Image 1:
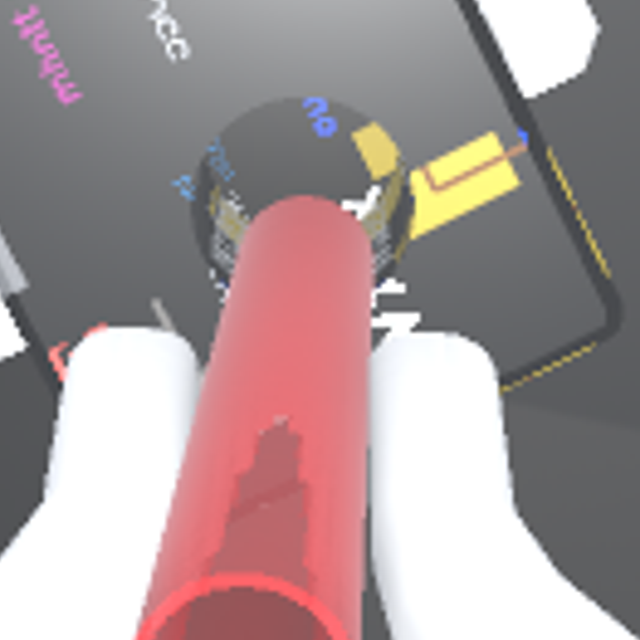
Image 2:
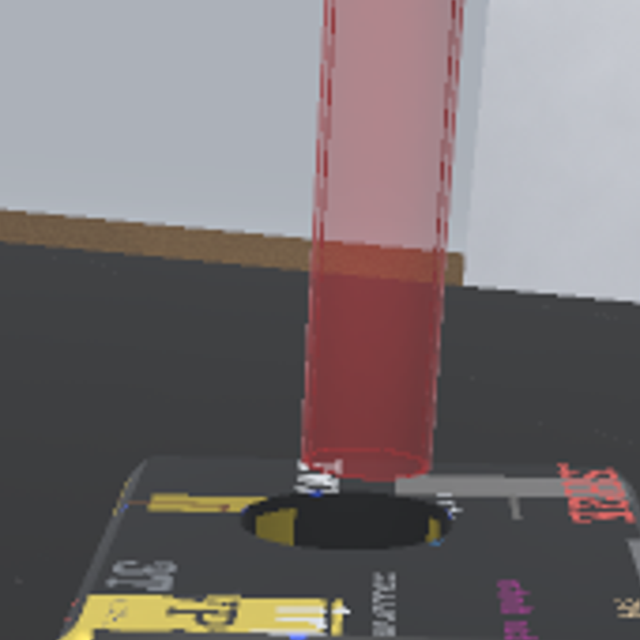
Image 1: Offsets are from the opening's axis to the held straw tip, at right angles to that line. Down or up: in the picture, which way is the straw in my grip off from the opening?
down
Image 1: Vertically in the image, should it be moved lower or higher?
Higher
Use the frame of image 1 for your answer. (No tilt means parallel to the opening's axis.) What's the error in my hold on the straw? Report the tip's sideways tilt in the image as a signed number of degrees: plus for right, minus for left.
2°
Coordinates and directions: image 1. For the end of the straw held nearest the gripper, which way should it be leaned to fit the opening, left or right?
right
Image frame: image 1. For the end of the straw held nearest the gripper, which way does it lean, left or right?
left
